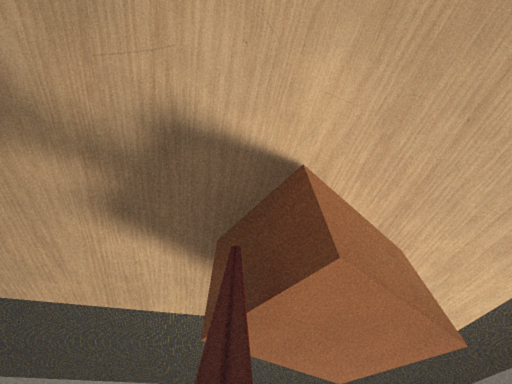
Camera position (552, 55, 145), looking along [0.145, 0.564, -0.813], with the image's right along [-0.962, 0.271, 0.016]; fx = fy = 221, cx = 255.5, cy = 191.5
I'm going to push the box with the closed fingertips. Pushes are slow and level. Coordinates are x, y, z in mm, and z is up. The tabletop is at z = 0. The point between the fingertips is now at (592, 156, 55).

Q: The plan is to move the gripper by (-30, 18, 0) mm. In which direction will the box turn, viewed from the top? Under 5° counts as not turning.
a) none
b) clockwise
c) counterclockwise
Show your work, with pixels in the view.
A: The push goes from (236, 249) to (290, 257).
In the view, it goes mostly right.
The center of mass is at (323, 285). Projected to the push's height, it's at (327, 299).
The push's line passes above the center of mass.
Pushing right, above the center of mass, turns it clockwise.
Answer: b
